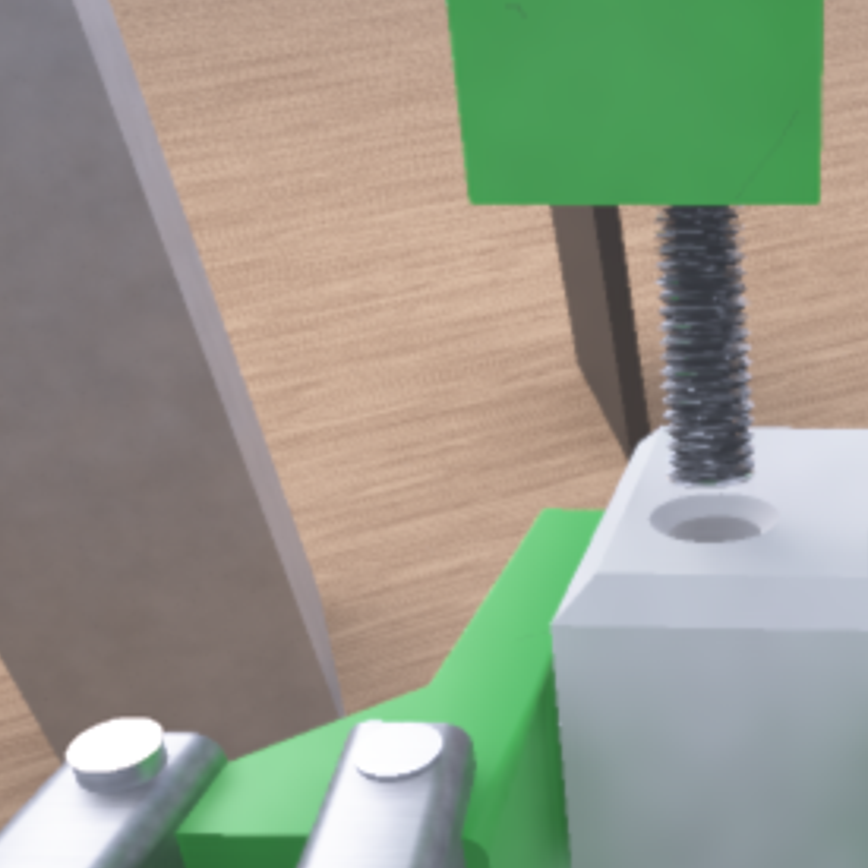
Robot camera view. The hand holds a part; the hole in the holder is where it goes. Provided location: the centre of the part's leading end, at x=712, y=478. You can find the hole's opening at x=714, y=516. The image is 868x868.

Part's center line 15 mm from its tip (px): x=700, y=248
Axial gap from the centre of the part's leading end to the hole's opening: 2.8 mm
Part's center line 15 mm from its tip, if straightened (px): x=704, y=253
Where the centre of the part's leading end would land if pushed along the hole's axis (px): x=713, y=516

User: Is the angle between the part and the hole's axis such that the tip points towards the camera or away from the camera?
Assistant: Towards

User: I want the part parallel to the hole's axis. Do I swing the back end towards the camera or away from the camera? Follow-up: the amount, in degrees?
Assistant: Towards, 7°

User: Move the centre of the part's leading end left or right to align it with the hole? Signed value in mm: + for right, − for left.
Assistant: 0.1
